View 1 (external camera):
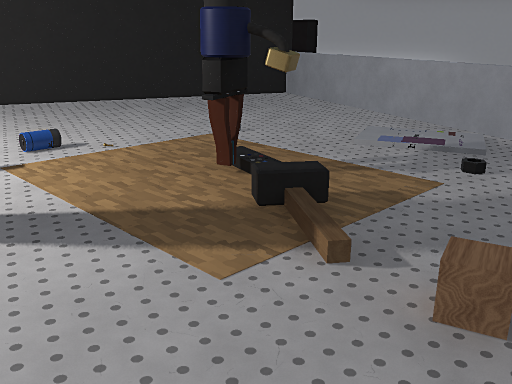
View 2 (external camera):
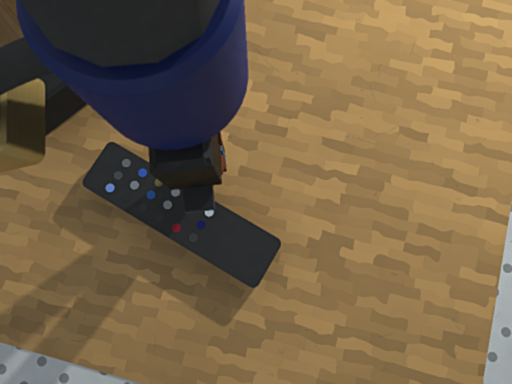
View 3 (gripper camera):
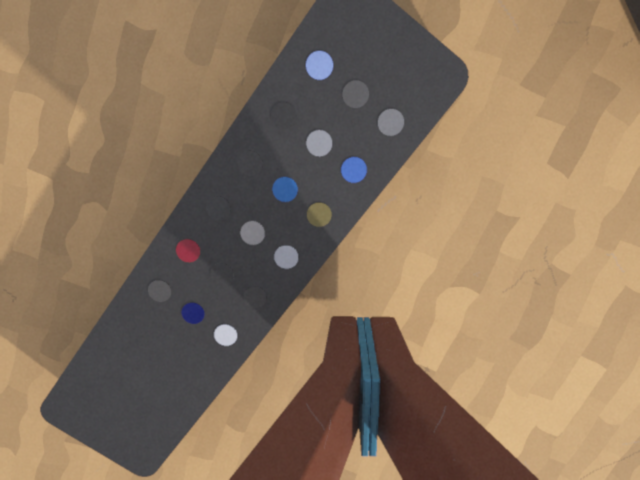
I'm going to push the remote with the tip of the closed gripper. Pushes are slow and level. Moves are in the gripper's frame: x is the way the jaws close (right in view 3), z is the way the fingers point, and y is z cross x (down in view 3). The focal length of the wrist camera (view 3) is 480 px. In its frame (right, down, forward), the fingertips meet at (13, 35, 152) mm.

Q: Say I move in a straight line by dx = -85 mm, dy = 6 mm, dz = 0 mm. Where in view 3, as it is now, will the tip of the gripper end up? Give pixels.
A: (100, 360)

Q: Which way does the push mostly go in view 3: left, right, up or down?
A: left

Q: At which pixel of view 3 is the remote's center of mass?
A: (235, 254)

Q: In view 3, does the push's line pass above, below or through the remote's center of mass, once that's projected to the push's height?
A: Below it

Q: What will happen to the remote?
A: It slides, and turns clockwise by about 25° (seen from above).

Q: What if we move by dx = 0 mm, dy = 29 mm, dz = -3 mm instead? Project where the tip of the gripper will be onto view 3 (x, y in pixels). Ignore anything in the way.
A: (360, 433)

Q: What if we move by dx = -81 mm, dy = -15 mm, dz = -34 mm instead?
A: (42, 355)

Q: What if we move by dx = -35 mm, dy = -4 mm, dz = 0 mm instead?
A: (252, 335)

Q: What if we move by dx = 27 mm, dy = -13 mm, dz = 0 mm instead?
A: (449, 311)
